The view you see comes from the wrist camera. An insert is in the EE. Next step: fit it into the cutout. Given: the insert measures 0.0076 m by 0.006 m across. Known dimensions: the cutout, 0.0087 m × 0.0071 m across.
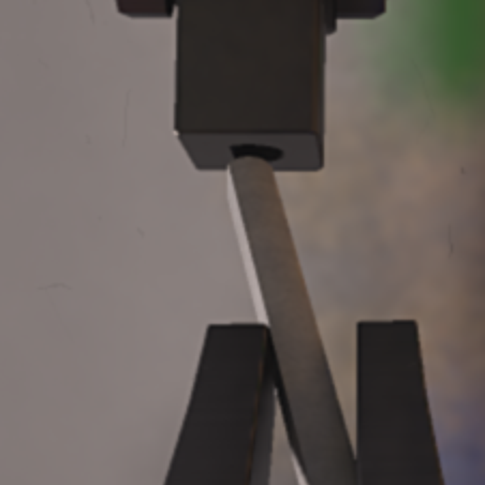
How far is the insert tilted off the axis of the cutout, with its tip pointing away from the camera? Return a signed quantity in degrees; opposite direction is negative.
31
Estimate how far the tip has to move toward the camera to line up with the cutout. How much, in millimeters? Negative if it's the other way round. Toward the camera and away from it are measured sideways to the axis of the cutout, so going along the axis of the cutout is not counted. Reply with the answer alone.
-4.1
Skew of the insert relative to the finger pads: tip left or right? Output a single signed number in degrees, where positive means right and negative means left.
-14
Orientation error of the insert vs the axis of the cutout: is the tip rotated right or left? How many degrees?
12° left
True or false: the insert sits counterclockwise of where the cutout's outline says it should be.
False.
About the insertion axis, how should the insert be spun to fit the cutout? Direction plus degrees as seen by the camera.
CCW 10°
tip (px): (244, 177)
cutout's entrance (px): (252, 153)
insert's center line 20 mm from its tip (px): (275, 297)
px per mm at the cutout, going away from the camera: 2.1
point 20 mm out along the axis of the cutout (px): (249, 304)
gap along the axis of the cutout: 4.3 mm
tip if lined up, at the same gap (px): (251, 185)
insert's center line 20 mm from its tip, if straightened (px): (240, 333)
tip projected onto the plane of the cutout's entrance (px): (244, 144)
